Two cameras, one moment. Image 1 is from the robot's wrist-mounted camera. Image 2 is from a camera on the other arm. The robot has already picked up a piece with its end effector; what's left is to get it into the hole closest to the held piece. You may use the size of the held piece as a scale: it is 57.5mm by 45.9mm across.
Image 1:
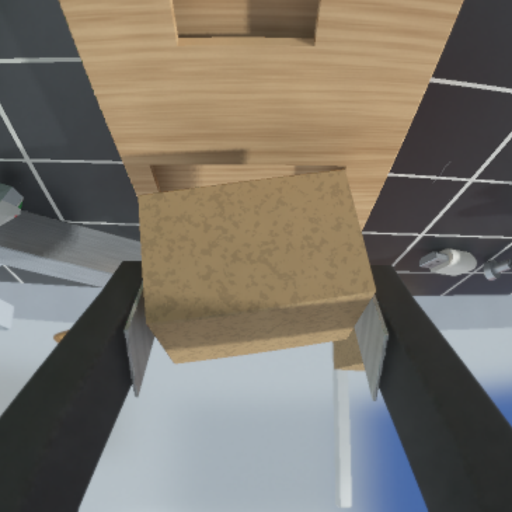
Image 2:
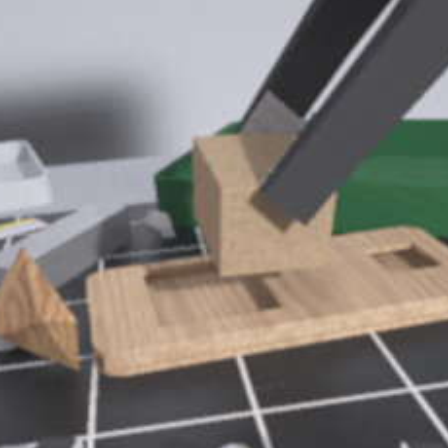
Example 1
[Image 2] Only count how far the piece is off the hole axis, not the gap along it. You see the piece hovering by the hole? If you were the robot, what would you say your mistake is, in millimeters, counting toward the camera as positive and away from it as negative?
-5.8 mm
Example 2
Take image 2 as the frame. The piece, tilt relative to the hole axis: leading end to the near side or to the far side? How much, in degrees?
far side, 8 deg
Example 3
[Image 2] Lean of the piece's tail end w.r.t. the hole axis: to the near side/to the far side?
near side
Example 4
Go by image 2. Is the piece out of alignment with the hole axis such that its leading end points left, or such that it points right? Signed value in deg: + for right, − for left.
-5
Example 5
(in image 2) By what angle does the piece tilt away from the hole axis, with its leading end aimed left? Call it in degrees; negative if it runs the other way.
5
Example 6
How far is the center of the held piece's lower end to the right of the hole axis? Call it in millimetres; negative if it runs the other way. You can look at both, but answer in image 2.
24.1
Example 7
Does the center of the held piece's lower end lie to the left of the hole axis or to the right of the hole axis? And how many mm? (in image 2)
right, 24.1 mm
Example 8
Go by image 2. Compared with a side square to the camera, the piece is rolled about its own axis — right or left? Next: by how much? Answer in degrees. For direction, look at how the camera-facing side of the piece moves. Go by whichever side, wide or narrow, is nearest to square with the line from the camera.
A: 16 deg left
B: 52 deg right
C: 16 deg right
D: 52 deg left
C
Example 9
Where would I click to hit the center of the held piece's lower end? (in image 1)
(243, 219)
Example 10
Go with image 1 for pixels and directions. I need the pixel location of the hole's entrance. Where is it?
(248, 200)
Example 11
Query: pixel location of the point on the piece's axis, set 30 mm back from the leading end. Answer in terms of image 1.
(258, 310)
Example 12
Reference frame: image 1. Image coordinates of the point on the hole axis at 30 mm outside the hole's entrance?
(247, 279)
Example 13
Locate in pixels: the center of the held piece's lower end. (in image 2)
(256, 240)
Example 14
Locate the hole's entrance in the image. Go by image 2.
(206, 287)
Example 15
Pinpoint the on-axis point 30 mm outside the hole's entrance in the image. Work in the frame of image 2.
(200, 223)
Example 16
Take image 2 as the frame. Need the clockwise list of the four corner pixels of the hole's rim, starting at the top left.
(141, 271), (245, 255), (283, 307), (158, 328)
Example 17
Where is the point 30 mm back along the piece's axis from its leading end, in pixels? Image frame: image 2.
(259, 174)
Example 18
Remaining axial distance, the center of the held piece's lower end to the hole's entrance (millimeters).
18.4 mm
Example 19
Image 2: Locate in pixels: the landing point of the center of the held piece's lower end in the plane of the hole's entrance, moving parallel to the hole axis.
(258, 278)
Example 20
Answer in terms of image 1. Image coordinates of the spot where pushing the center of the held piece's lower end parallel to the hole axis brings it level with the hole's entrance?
(244, 167)
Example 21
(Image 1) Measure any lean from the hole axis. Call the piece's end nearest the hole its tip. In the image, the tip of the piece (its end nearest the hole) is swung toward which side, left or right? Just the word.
left
